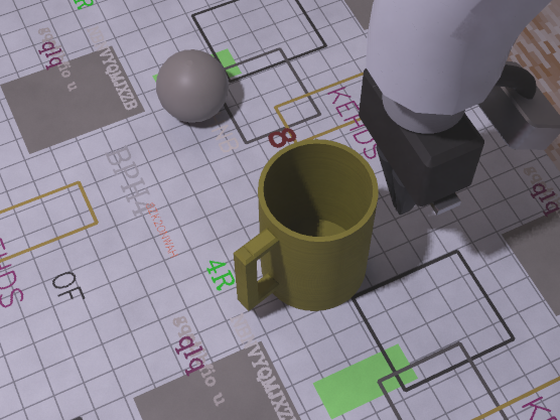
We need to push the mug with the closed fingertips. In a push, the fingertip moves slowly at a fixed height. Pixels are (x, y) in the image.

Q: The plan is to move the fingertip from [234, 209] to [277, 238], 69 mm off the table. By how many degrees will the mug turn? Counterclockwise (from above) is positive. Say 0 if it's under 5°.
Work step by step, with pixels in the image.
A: In the image, it goes mostly right.
The center of mass is at [308, 238]. Projected to the push's height, it's at [309, 220].
The push's line passes below the center of mass.
Pushing right, below the center of mass, turns it counterclockwise.
Answer: 29
